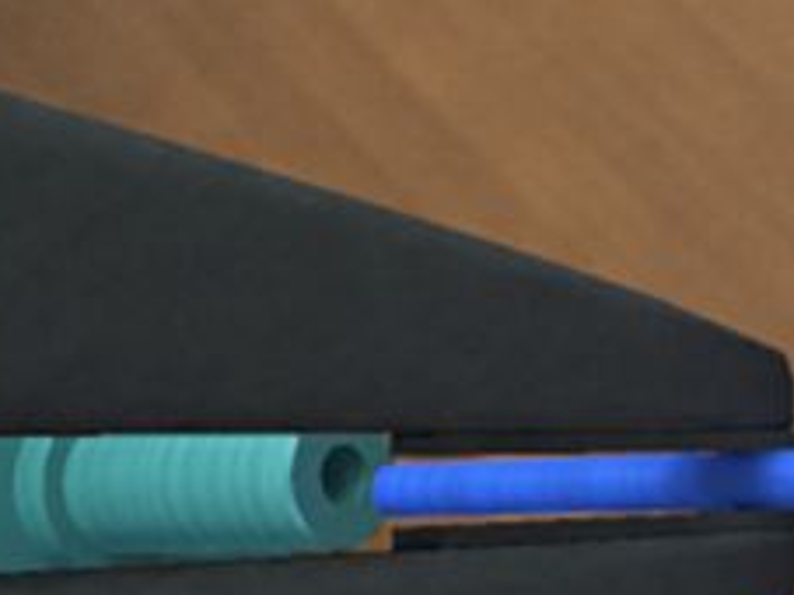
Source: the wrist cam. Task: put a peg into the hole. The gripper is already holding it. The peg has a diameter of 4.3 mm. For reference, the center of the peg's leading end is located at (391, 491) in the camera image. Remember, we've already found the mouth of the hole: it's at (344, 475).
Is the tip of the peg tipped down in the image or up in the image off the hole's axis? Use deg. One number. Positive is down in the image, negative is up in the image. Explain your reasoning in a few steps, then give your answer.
Tip at (391, 491)
30 mm back along its center line: (678, 482)
If it were straight, that would be at (678, 481)
The difference has a component of 0.7 px down in the image
At about 13.28 px/mm, that's 0.7 / 13.28 = 0.1 mm
Its tail end leans asin(0.1 / 30) = 0° that way
Answer: 0
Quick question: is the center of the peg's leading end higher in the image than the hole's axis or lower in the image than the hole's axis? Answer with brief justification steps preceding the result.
Tip at (391, 491), hole at (344, 475)
Gap along the axis ≈ 2.9 mm
Pushed straight in, it lands at (365, 492)
Its miss has a component of 17.4 px down in the image
Scale that way ≈ 12.2 px/mm
Offset = 17.4 / 12.2 = 1.4 mm
Answer: Lower
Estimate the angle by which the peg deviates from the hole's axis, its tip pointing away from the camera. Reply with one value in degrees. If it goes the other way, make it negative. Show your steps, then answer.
If it were straight, the peg would be seen about 44° from end-on
It's seen about 44° from end-on
Its tail end leans 44 - 44 = 0°
Answer: 0
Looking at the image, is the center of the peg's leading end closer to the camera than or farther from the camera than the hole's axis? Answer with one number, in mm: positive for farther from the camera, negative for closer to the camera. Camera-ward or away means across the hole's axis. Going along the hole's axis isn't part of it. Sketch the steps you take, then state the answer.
Tip at (391, 491), hole at (344, 475)
Gap along the axis ≈ 2.9 mm
Pushed straight in, it lands at (365, 492)
Its miss has a component of 20.9 px farther from the camera
Scale that way ≈ 9.17 px/mm
Offset = 20.9 / 9.17 = 2.3 mm
Answer: +2.3
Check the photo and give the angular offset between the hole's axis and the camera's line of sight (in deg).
43°
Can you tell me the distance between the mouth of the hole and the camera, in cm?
20.4 cm
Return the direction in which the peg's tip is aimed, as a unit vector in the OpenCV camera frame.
[-0.86, 0.05, 0.52]
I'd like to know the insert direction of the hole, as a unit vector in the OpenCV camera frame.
[-0.86, 0.05, 0.52]
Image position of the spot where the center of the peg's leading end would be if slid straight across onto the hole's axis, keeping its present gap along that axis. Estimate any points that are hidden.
(370, 474)
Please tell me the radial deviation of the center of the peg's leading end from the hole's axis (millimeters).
2.7 mm
